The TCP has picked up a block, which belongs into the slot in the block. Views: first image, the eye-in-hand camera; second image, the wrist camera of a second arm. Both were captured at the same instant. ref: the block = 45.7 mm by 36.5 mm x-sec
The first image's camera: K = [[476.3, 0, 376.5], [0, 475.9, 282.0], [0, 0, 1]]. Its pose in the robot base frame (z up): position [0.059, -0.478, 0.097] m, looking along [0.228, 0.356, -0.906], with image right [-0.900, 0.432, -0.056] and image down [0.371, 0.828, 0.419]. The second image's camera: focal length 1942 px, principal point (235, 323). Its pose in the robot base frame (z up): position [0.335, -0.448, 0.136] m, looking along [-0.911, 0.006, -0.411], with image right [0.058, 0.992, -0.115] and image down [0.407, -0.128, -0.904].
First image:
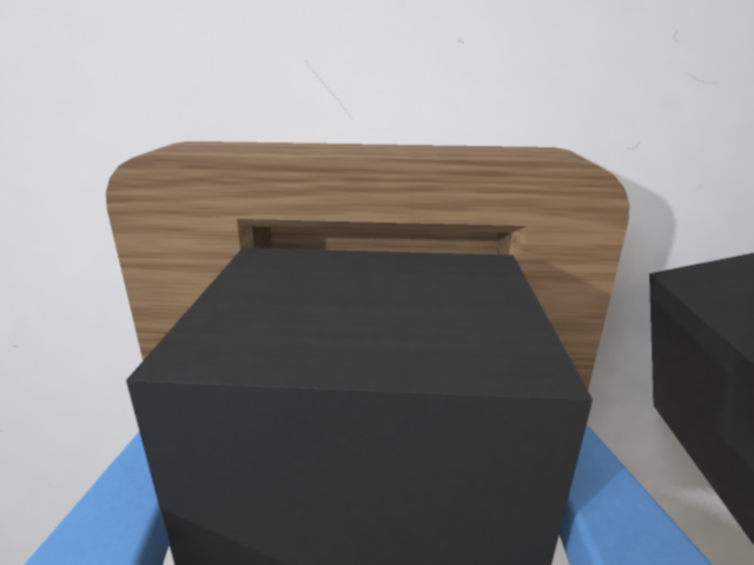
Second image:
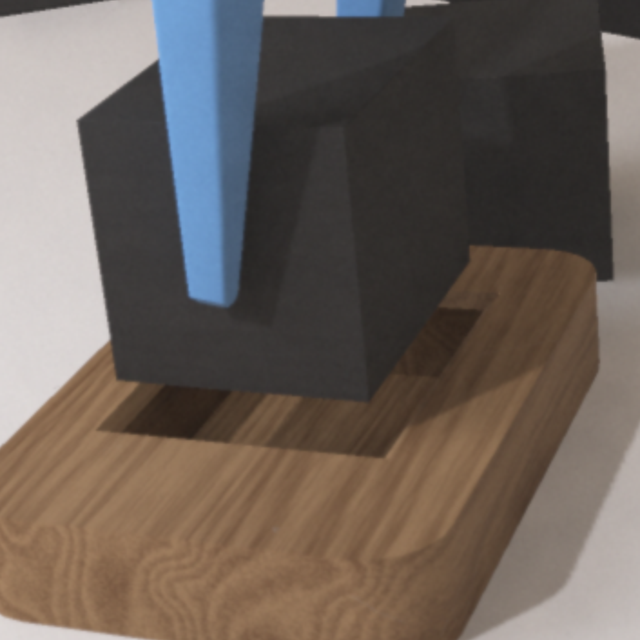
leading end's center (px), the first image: (375, 343)
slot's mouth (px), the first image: (378, 326)
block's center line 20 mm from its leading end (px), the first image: (367, 416)
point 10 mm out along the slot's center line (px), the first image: (375, 354)
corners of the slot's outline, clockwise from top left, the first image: (248, 229), (514, 236), (490, 409), (267, 399)
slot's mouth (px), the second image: (306, 358)
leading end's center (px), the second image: (300, 318)
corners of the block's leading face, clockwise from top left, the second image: (244, 249), (470, 261), (369, 402), (116, 380)
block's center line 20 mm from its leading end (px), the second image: (286, 187)
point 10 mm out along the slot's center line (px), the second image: (299, 295)
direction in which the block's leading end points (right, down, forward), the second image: [0.11, 0.90, 0.41]
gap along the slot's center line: 6 mm
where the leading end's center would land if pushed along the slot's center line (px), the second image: (305, 359)
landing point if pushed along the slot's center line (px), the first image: (377, 325)
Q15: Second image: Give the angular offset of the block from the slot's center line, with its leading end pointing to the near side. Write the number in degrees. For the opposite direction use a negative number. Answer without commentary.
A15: -0.1
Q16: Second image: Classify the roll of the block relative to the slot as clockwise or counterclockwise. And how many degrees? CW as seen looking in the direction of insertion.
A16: 0.0°
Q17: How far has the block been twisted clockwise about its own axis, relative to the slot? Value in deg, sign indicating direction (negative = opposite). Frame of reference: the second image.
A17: 0.0
